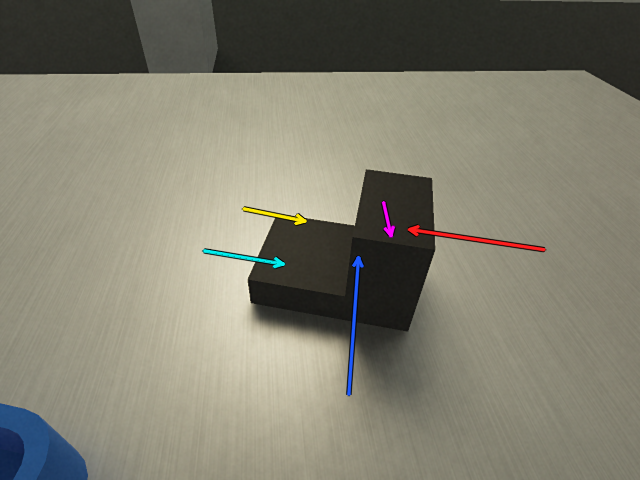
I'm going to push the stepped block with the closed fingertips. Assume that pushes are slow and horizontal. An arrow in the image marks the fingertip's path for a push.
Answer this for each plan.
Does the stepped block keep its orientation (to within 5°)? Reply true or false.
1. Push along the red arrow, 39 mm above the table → true
